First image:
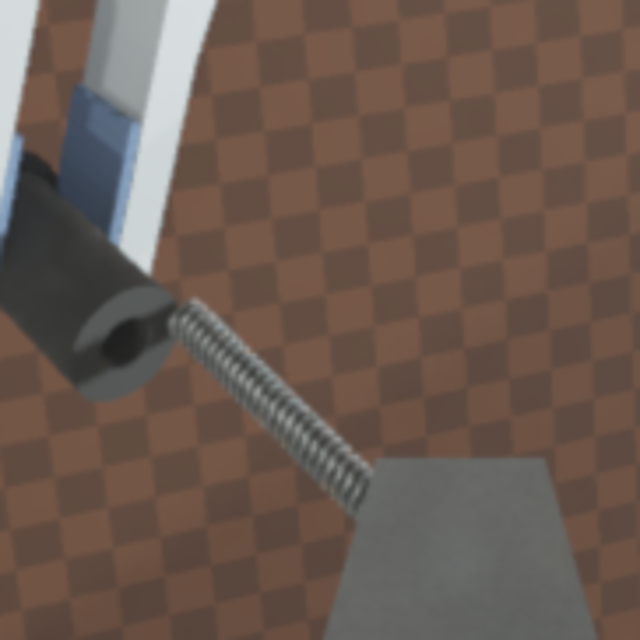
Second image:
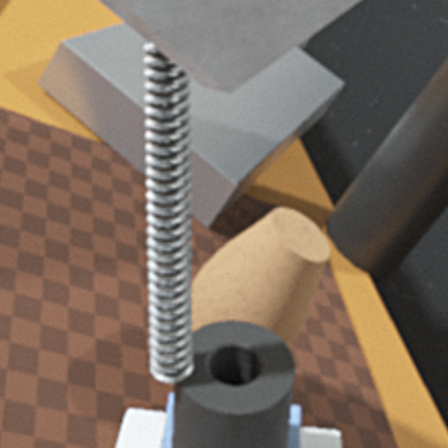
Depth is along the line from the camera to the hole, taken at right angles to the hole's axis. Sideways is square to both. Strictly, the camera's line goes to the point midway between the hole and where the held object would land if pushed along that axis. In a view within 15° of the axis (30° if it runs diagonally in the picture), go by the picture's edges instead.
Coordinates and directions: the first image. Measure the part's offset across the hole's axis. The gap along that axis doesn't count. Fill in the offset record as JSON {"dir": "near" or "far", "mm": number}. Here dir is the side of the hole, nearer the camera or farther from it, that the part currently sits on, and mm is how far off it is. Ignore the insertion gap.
{"dir": "far", "mm": 3.1}

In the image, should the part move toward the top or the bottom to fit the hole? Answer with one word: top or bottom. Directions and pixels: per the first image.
bottom

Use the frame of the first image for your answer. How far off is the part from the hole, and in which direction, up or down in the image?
5.2 mm up

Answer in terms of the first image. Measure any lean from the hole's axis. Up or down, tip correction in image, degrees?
Down 2°

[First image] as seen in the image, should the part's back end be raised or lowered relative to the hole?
it should be raised.

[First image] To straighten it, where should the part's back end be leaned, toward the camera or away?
It should be leaned toward the camera.

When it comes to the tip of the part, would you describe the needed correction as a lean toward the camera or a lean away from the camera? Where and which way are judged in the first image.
Away
